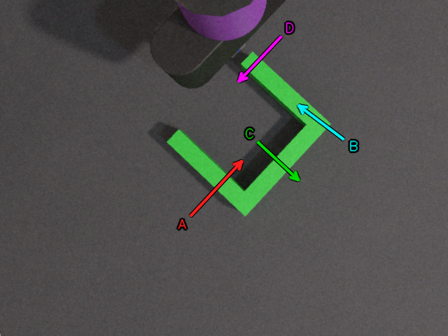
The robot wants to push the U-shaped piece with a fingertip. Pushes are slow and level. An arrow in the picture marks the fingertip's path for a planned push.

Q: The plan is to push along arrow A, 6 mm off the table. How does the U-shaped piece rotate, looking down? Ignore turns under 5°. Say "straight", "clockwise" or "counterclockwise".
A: straight
